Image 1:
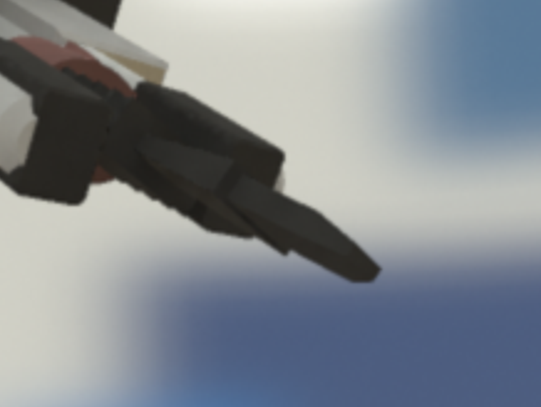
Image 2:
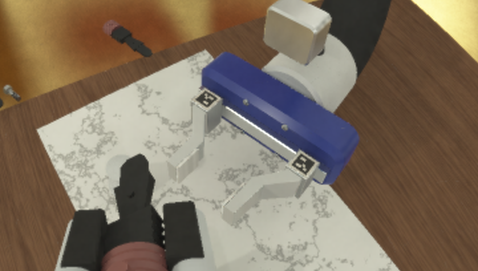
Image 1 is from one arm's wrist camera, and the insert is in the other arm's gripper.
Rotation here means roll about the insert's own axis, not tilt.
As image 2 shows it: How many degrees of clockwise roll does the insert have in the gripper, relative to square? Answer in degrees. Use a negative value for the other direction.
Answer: -23
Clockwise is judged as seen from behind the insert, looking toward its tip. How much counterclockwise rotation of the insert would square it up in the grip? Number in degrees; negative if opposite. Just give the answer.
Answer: -23
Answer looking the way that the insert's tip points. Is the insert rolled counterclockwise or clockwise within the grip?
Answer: Counterclockwise
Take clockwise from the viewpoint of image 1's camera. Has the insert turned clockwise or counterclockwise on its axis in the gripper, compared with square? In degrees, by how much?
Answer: Clockwise, 23°
